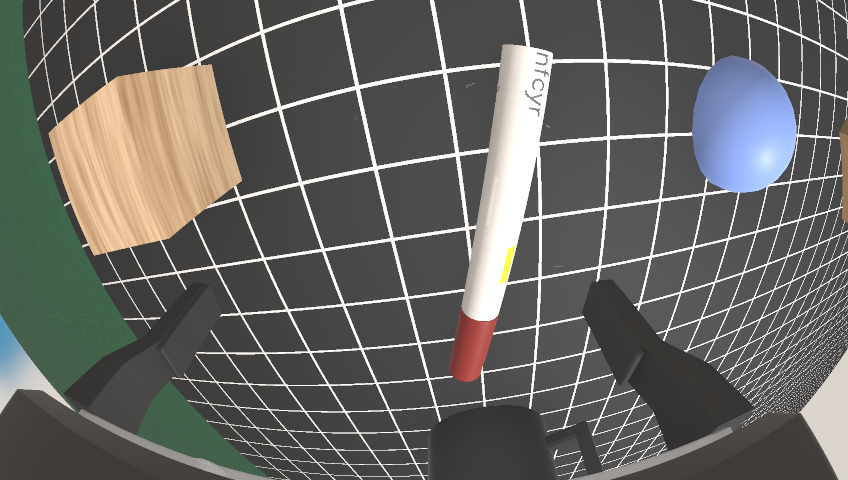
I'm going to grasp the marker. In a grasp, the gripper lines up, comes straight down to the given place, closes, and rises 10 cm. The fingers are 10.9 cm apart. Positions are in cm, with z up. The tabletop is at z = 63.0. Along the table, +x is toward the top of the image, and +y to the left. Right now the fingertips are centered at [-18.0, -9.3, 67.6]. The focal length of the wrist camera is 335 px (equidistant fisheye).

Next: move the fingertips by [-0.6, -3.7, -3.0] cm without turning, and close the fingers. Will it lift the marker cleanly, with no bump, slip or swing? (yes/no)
no

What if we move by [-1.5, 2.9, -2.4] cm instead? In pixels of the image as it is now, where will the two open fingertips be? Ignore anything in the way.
[201, 288] and [472, 292]

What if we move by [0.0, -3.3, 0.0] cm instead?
[312, 305] and [669, 290]

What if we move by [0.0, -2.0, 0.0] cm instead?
[272, 302] and [640, 293]

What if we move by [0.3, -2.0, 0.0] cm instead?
[269, 295] and [643, 285]

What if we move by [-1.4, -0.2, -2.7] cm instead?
[265, 284] and [553, 281]
